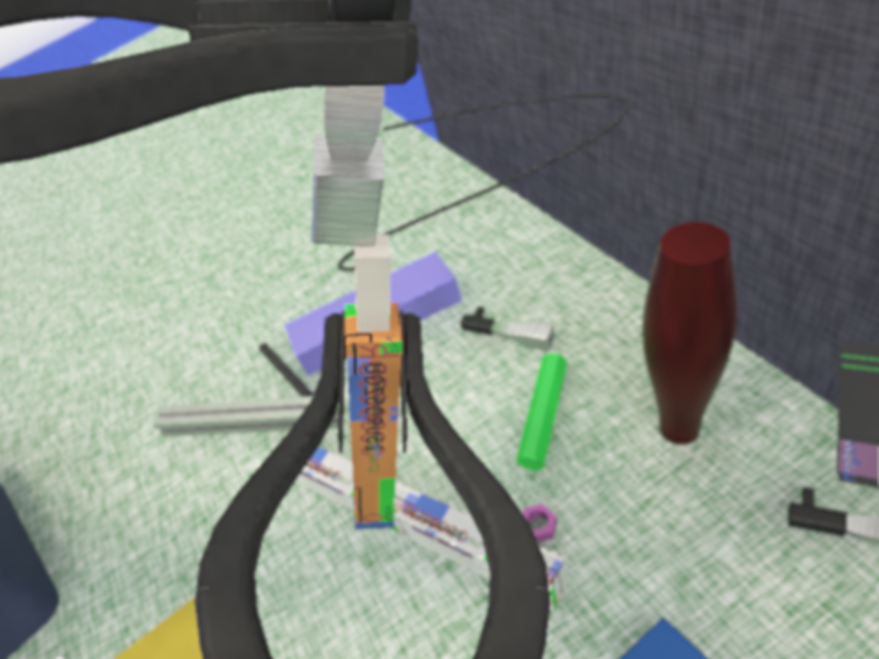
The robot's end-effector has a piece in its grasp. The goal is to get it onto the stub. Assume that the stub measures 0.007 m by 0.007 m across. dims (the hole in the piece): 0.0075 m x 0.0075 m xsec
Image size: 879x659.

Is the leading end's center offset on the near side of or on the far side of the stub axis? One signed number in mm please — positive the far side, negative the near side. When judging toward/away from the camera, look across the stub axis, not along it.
5
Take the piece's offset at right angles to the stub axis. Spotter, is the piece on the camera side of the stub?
No
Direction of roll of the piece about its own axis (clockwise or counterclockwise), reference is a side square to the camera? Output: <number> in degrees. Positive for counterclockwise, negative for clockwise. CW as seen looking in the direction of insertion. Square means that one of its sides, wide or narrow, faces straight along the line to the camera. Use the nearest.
3
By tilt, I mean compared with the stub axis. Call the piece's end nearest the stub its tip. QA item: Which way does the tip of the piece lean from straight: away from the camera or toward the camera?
The tip leans 4° away from the camera.
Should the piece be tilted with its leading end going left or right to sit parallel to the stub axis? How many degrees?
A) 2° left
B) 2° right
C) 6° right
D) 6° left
C
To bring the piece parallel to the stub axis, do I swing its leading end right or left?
right
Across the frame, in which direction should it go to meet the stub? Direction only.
right
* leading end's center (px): (343,225)
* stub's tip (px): (372,246)
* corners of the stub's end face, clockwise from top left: (354,235), (388,234), (391,256), (355,258)
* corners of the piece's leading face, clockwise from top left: (312,202), (373,206), (375,248), (310,244)
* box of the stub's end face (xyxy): [354, 234, 391, 258]
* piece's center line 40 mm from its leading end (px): (359,26)
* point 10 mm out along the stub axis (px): (372,203)
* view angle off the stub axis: 51°
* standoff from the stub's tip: 1 mm
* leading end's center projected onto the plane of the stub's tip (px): (343,229)
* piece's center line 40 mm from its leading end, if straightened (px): (333,18)
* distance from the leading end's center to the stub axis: 8 mm
